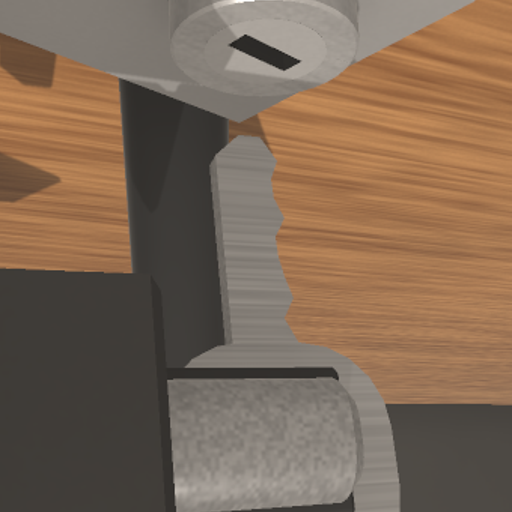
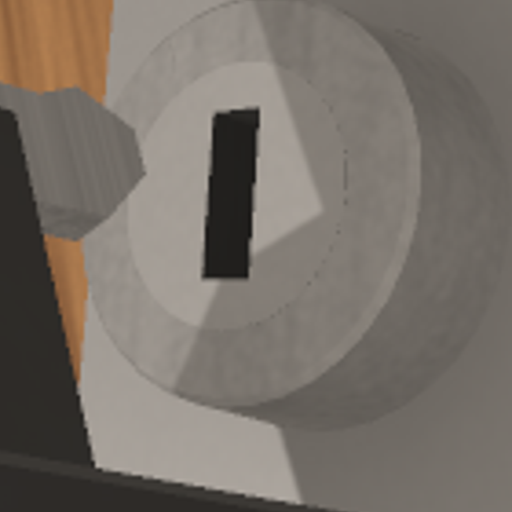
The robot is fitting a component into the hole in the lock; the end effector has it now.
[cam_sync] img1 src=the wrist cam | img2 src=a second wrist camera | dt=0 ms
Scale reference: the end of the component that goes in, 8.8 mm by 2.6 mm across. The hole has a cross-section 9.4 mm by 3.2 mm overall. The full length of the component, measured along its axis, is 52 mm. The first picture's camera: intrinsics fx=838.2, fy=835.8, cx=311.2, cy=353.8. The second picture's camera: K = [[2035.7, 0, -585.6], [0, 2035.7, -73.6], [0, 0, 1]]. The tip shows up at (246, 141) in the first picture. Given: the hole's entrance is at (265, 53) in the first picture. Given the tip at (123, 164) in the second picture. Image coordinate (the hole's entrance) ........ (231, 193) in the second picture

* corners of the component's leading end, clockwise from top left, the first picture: (238, 134), (259, 137), (253, 148), (232, 146)
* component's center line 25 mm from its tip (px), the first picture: (266, 339)
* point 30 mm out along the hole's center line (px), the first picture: (278, 293)
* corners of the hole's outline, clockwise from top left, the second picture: (213, 112), (260, 106), (249, 279), (201, 280)
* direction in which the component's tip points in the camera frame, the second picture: [0.93, 0.23, 0.30]
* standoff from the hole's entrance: 10.7 mm
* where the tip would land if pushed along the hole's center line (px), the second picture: (274, 212)
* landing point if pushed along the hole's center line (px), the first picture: (242, 59)
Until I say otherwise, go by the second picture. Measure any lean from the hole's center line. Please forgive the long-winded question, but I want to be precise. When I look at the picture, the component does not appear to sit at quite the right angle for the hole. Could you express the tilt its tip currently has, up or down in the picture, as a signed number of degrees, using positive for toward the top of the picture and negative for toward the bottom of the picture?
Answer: +4°
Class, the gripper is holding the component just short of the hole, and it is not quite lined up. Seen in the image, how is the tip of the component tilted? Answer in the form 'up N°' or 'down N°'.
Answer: up 4°
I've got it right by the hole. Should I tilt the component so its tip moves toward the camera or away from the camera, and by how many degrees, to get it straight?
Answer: Tip away from the camera, 5°
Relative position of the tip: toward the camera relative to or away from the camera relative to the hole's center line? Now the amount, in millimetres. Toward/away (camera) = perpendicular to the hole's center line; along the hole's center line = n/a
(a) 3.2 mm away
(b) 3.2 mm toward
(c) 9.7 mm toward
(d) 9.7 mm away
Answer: b
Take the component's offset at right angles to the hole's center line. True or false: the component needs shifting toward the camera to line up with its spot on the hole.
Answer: False
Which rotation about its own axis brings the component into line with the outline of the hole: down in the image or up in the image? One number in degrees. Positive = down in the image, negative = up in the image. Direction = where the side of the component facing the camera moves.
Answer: +24
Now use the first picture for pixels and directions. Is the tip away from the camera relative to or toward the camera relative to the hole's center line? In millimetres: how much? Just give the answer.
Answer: away, 1.3 mm
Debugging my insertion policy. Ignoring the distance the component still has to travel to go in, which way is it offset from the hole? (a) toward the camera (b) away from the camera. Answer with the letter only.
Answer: b
